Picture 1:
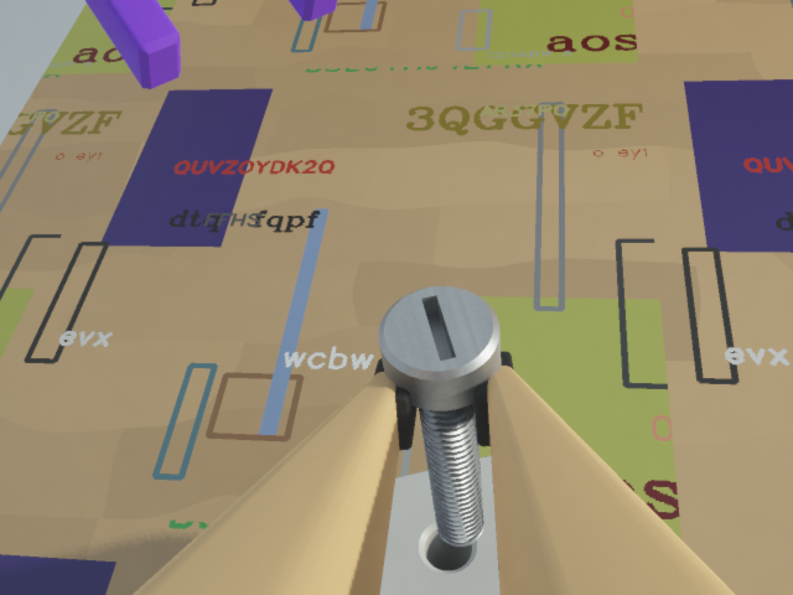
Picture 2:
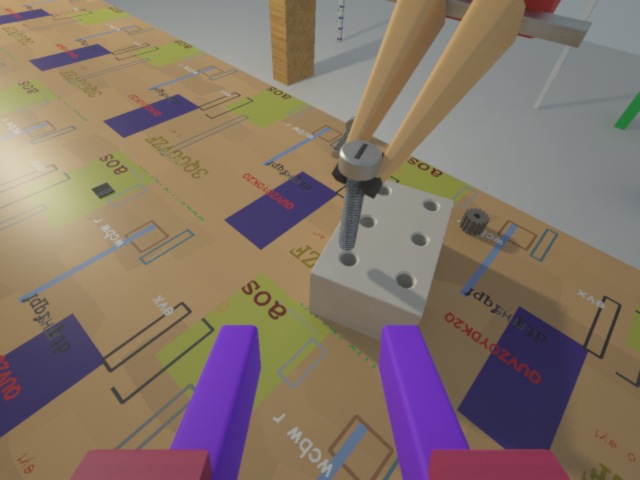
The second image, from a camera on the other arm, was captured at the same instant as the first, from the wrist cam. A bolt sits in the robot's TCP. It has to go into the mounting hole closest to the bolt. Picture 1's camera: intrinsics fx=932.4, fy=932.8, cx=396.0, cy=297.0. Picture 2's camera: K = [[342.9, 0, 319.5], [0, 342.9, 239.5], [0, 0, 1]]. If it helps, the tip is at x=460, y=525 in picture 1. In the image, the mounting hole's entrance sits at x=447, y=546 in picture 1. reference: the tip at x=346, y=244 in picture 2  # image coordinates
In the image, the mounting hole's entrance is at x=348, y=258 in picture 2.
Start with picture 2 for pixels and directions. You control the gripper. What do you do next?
Shift the bolt 3.2 mm to the right and 2.2 mm nearer to the camera. Then push it straight in.
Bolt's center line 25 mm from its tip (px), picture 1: x=454, y=473
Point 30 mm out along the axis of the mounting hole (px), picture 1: x=439, y=486
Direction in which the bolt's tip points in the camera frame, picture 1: [0.10, 0.66, 0.74]
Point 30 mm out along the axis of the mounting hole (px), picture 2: x=353, y=230
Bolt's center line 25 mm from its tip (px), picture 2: x=350, y=220
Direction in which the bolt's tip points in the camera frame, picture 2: [-0.04, 0.66, 0.75]
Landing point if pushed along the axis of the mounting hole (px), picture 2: x=344, y=255
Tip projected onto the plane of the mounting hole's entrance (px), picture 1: x=463, y=547
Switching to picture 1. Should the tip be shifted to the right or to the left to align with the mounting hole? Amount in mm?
3.8 mm left
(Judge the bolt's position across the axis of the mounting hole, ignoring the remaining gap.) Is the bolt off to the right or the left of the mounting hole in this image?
The right
